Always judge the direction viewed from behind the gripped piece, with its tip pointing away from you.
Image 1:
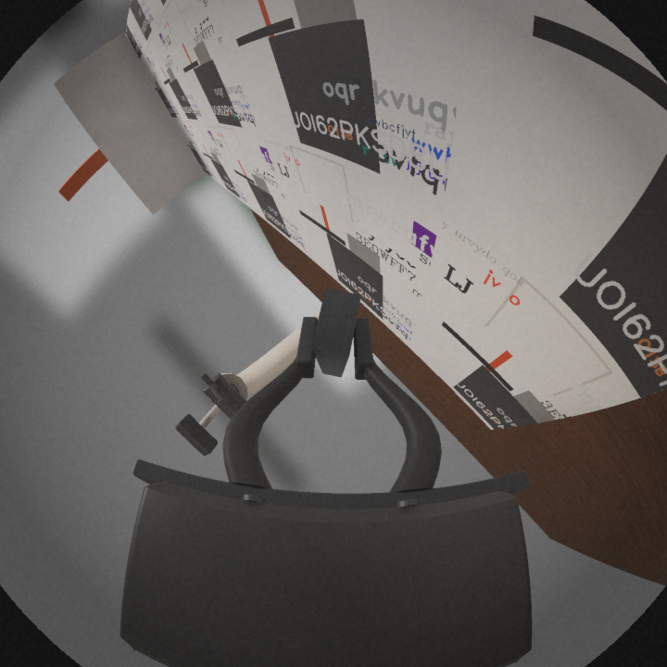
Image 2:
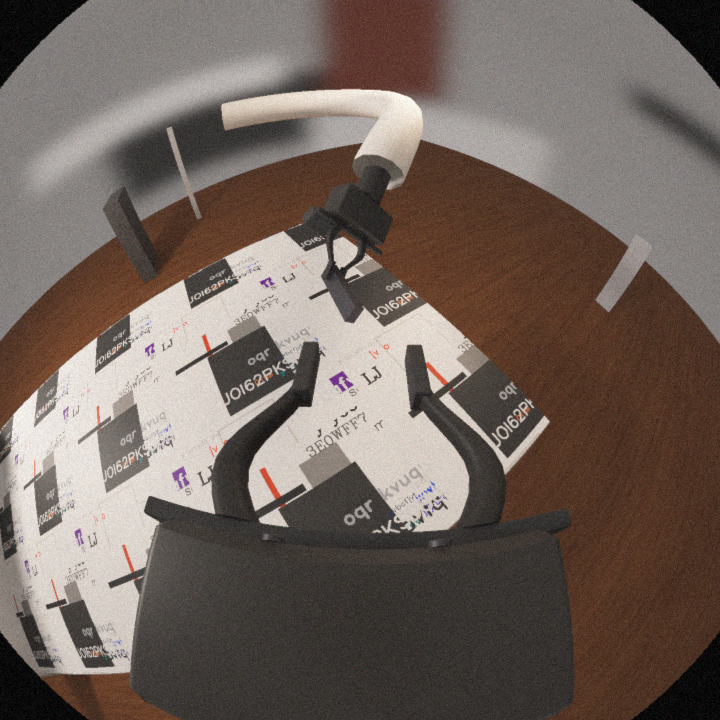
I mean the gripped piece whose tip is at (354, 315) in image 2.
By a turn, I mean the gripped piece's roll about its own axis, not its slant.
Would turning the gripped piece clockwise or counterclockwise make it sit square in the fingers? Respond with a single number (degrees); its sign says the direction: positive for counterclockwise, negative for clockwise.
10
